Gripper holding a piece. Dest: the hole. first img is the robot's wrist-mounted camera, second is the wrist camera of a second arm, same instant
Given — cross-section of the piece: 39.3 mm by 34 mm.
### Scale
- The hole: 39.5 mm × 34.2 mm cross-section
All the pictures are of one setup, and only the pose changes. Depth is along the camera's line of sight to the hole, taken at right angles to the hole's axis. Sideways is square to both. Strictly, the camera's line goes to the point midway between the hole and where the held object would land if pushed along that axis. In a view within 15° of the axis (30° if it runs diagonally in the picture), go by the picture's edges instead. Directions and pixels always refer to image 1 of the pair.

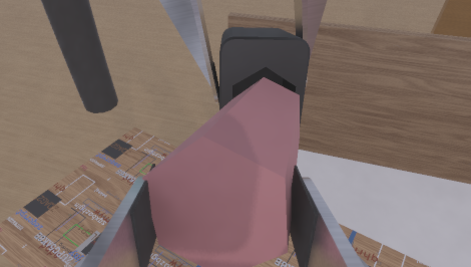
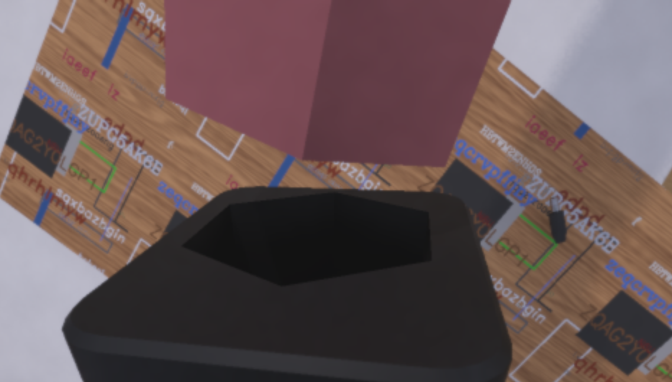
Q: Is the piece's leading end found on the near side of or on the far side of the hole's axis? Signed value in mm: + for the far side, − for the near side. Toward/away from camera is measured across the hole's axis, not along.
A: 2.1
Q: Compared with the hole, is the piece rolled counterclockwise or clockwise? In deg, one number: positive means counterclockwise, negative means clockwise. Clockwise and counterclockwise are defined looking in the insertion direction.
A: 8

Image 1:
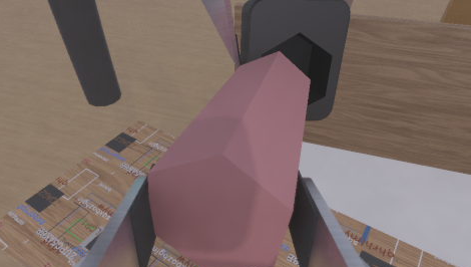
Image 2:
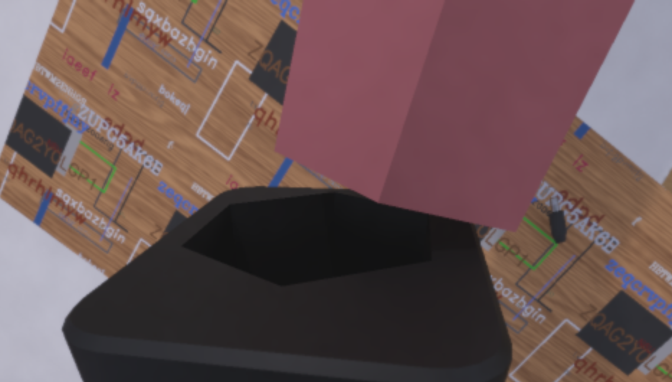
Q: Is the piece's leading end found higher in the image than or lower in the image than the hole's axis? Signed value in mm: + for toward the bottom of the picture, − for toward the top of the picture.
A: 6.7
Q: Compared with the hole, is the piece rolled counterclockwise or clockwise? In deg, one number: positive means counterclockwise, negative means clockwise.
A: -7

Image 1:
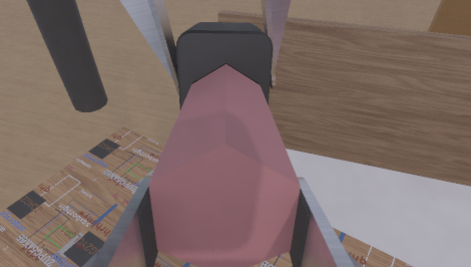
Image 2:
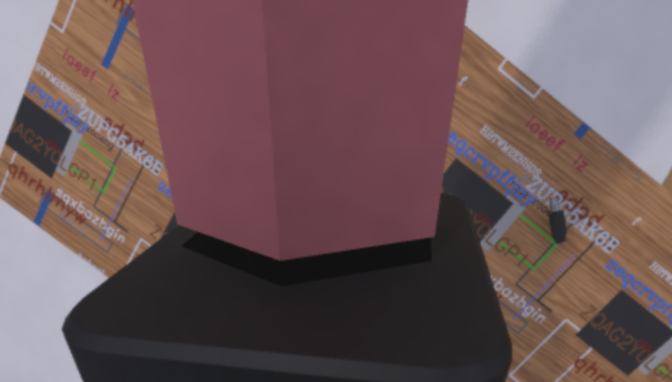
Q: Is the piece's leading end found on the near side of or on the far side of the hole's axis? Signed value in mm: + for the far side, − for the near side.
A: 0.0
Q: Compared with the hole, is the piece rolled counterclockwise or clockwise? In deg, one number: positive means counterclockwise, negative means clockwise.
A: 0

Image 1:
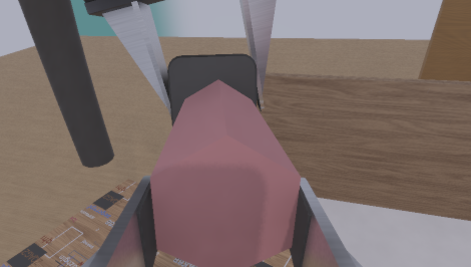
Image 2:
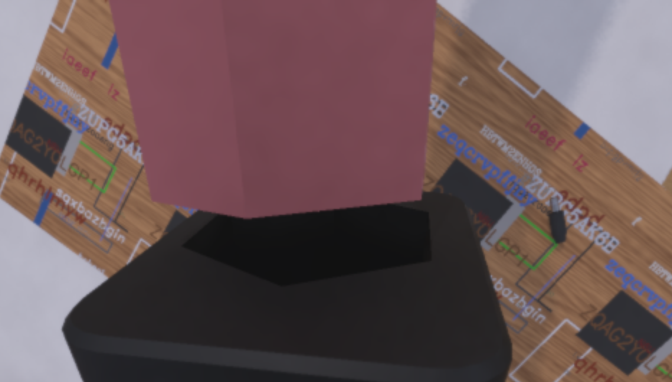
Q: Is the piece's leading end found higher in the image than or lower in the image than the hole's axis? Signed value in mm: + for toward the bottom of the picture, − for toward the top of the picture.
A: -2.2
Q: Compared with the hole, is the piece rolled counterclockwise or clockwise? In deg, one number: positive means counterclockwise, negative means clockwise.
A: -2

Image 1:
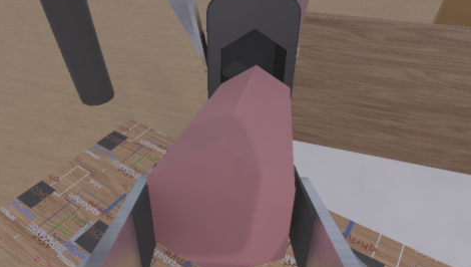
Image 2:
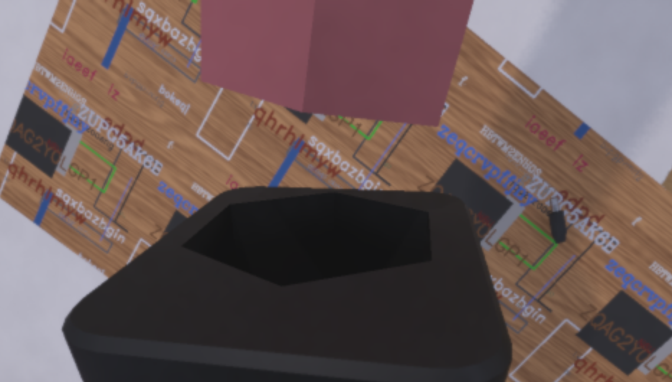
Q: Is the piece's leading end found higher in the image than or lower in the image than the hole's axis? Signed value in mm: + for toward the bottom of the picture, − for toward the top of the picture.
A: 14.6
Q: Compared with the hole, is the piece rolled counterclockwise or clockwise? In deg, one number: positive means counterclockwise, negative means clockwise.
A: 0
